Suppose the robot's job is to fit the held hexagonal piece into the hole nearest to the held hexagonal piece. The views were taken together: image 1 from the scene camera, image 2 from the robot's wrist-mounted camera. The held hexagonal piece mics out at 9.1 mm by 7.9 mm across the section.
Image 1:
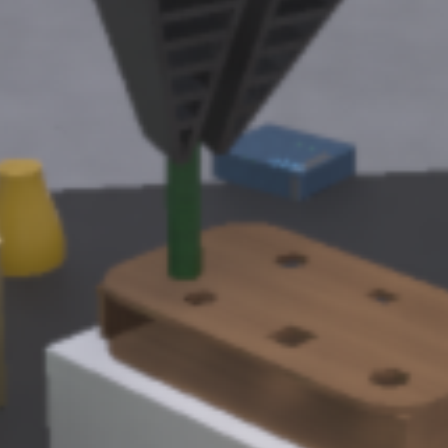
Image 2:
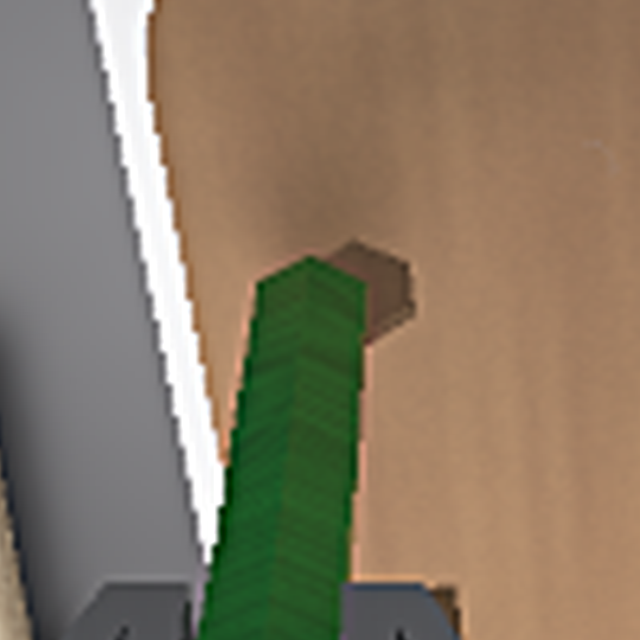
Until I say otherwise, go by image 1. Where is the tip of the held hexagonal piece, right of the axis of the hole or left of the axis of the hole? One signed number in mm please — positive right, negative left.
-4.0
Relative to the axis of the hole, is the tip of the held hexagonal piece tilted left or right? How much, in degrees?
0°
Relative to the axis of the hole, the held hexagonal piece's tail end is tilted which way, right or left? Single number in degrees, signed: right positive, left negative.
0
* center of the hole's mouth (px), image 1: (201, 298)
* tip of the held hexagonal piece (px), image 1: (185, 274)
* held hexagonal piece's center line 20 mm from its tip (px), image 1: (183, 202)
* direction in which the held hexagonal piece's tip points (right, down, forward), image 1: [0.01, 0.98, 0.19]
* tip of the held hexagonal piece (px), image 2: (312, 309)
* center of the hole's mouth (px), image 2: (360, 294)
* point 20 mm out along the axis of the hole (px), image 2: (347, 440)
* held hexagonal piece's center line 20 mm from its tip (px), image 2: (294, 467)
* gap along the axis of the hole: 6.6 mm
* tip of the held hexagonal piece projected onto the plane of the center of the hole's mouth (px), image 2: (317, 265)
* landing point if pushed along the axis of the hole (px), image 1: (185, 298)
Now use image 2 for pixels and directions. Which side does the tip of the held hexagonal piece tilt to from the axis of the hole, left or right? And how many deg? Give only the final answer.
0°
